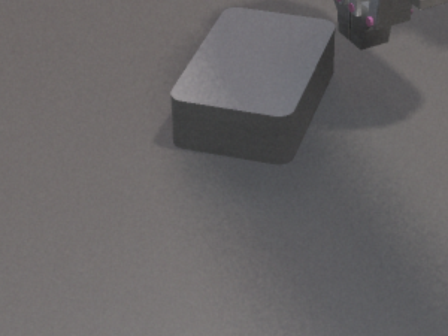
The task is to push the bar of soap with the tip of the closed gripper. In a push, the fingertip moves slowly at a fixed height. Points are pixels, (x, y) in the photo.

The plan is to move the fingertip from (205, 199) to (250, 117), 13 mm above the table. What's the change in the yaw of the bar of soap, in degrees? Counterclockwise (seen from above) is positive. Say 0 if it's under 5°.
0
